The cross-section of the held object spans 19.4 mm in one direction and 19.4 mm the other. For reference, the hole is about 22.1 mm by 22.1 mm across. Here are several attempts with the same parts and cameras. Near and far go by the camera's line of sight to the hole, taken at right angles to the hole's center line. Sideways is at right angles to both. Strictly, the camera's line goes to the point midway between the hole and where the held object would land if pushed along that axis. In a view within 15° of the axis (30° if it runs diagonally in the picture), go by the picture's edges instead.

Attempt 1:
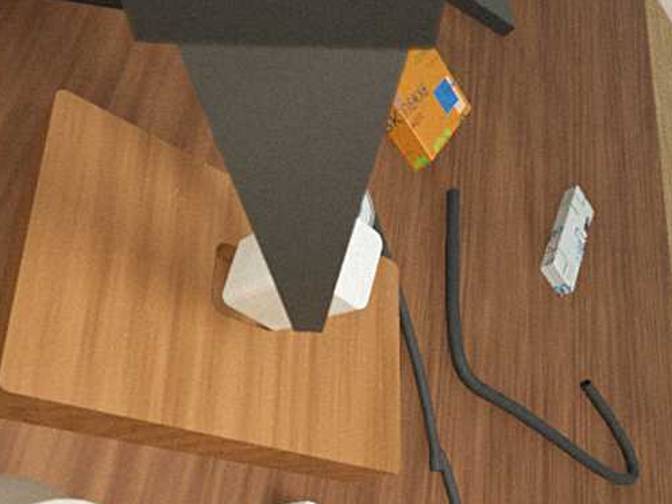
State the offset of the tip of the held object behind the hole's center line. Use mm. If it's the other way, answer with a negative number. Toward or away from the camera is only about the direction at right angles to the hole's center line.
-6.3
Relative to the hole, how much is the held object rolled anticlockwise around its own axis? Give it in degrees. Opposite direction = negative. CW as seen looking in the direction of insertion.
-8.4
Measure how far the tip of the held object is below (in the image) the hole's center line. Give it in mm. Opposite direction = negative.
1.5
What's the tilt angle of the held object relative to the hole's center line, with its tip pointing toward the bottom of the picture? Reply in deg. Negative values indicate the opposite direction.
-7.2
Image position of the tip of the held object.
[261, 285]

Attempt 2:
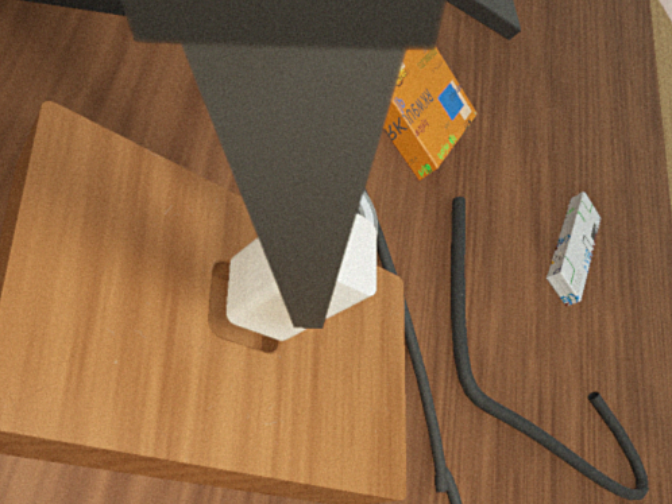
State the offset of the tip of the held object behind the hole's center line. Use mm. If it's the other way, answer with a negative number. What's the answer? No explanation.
0.0
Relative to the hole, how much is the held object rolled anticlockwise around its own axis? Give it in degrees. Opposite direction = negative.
0.0
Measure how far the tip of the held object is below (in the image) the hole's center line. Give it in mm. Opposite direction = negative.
0.0
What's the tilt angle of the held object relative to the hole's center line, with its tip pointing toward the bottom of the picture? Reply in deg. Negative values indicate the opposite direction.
0.0
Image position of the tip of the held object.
[260, 298]

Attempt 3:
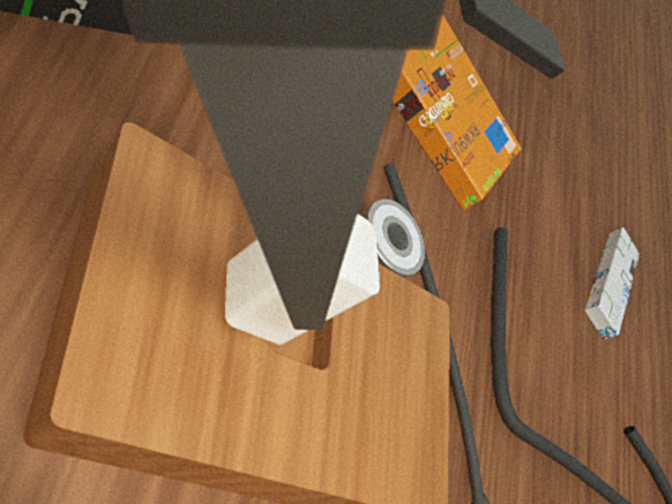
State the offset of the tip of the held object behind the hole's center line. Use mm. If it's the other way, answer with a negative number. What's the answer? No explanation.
-11.3
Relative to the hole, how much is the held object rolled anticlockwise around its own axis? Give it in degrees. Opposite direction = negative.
3.9
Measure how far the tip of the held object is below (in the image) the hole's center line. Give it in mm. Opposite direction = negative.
-11.1
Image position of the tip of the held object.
[257, 302]

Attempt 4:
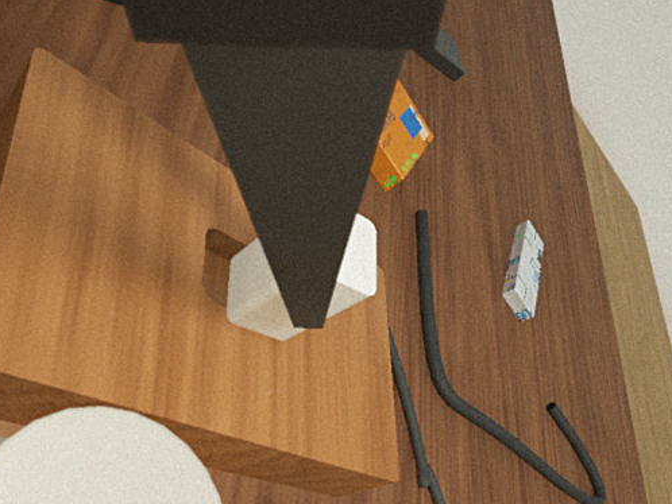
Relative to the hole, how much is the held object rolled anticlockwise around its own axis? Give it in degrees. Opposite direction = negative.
1.3
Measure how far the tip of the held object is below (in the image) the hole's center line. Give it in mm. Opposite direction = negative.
7.7
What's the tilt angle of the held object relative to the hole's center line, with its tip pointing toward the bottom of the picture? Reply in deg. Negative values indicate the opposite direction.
0.0
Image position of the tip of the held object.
[260, 298]

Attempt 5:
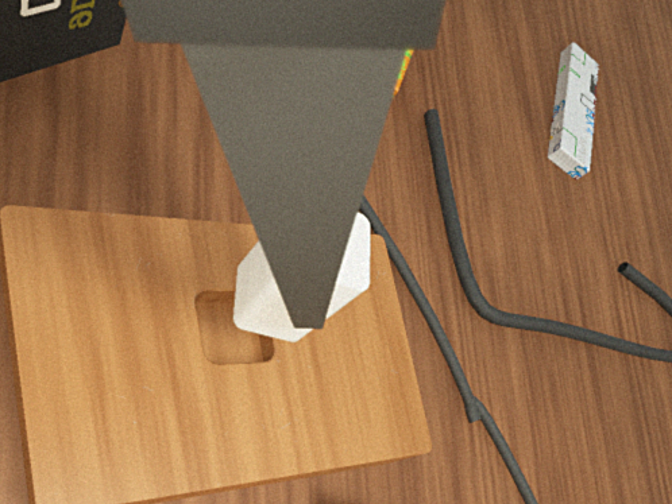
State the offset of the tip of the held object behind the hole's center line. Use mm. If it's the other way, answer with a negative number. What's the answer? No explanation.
2.2
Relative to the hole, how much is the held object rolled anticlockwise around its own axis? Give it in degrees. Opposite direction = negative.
-15.4
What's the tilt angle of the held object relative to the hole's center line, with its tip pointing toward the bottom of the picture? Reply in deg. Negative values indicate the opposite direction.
0.0
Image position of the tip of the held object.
[269, 302]

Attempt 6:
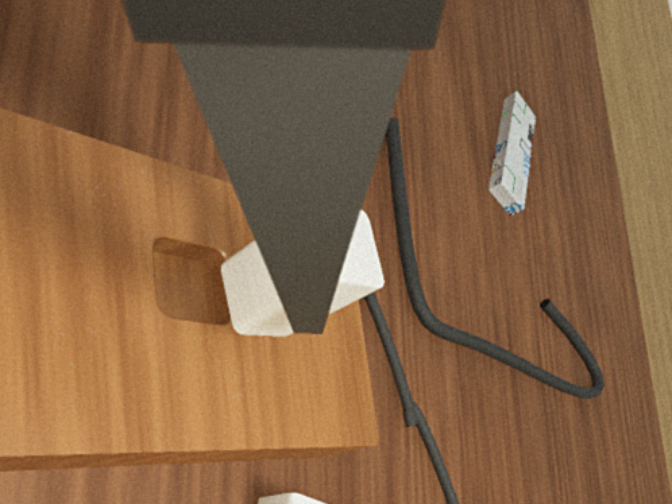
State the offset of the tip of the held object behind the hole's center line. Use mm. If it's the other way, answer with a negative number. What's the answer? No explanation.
4.4
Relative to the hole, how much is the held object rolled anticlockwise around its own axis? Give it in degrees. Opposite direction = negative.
5.5
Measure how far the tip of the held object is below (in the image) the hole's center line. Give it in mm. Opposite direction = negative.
13.0
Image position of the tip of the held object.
[256, 300]

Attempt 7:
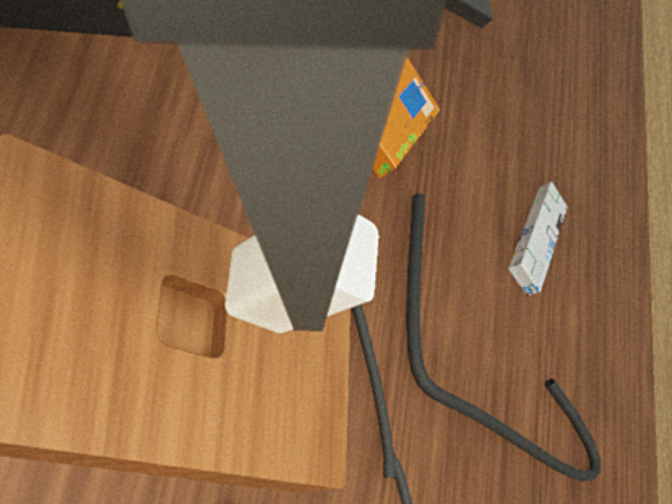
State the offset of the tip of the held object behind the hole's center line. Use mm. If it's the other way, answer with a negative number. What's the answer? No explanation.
2.6
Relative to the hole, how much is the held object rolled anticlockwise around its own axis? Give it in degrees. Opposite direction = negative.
-1.7
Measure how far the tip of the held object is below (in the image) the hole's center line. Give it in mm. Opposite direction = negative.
3.1
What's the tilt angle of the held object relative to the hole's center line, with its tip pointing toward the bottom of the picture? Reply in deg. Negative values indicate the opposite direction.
-2.4
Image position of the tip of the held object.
[260, 290]
